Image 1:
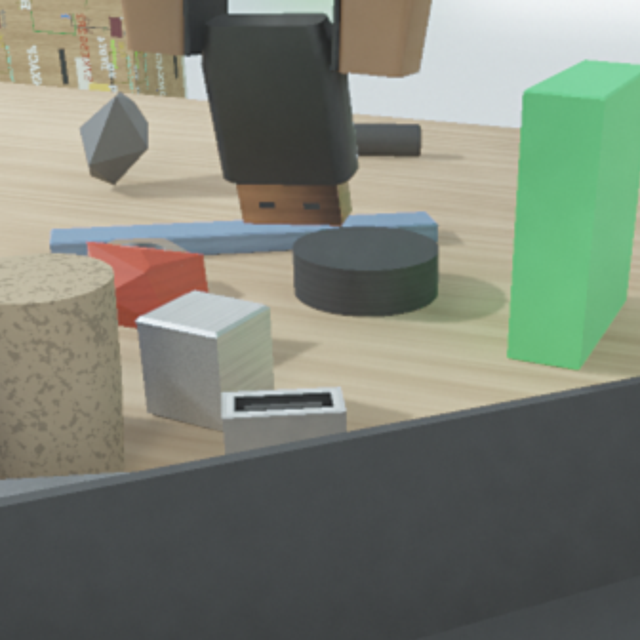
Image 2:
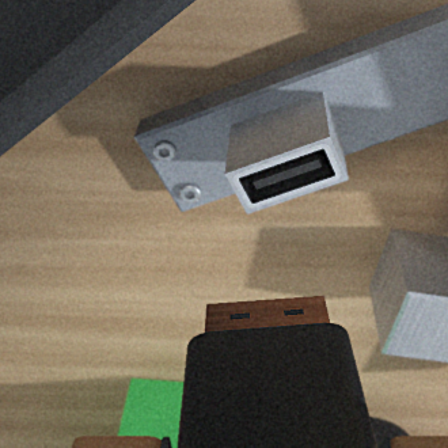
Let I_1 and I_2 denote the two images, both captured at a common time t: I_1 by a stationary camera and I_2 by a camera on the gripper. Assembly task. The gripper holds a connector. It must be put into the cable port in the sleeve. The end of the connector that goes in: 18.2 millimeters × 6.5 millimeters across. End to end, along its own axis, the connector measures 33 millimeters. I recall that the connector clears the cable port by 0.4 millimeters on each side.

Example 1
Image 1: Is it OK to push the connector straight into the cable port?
No. Tilt the connector's tail end 6° to the right and 7° further from the camera, pivoting on its tip. Roll it 21° anticlockwise, as seen from its tail end. Shift the connector 4.1 mm to the left. Then slide it straight in.

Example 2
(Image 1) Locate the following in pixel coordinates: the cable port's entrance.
(283, 402)

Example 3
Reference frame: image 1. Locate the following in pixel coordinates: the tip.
(298, 218)

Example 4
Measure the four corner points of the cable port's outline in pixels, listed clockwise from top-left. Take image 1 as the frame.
(232, 396), (331, 391), (334, 407), (233, 412)

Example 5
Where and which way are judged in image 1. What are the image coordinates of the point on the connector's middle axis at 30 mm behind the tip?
(270, 41)

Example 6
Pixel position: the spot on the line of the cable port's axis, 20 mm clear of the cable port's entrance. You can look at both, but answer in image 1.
(278, 302)

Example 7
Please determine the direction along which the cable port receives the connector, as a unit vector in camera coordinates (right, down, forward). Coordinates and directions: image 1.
[-0.04, 0.88, 0.47]

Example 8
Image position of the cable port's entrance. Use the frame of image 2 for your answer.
(287, 176)

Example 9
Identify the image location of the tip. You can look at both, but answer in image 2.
(266, 316)

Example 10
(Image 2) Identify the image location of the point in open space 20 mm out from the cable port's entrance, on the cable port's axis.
(289, 241)

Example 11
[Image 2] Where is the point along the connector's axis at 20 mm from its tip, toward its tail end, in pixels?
(274, 419)

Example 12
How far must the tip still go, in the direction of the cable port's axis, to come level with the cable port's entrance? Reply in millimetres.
35.7 mm

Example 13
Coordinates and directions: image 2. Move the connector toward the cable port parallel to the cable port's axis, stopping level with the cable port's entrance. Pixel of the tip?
(268, 182)

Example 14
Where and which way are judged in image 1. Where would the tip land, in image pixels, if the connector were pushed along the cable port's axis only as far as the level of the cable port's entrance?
(305, 401)

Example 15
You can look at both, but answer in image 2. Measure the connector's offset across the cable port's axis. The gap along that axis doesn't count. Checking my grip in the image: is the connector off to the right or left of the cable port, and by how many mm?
Left, 3.9 mm

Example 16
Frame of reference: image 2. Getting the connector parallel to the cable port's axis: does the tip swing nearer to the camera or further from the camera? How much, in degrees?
nearer, 9°

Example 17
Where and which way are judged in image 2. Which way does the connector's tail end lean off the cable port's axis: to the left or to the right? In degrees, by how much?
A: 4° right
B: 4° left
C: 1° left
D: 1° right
A
